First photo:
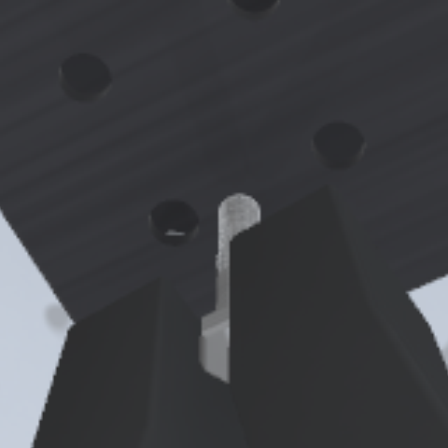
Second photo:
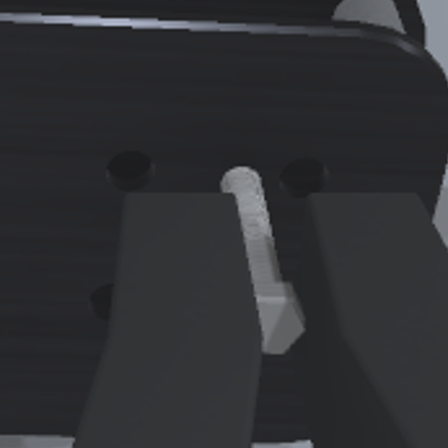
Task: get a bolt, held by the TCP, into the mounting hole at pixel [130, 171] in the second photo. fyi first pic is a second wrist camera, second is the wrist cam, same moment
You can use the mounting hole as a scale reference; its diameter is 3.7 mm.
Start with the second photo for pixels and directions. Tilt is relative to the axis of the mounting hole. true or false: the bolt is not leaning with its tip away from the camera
false

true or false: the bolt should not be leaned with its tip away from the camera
true
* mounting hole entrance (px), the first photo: [338, 145]
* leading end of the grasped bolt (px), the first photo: [239, 212]
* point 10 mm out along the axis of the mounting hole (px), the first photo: [336, 208]
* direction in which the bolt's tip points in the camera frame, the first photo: [0.00, -0.48, 0.88]
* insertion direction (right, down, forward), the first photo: [0.05, -0.45, 0.89]
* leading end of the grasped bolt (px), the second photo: [240, 182]
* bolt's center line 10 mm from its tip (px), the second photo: [255, 256]
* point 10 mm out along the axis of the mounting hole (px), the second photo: [142, 249]
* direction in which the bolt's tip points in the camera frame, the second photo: [0.01, -0.58, 0.82]
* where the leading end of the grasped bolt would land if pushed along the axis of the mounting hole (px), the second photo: [237, 168]
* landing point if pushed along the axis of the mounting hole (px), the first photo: [241, 200]

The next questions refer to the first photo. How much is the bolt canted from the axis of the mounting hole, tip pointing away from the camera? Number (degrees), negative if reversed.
-2
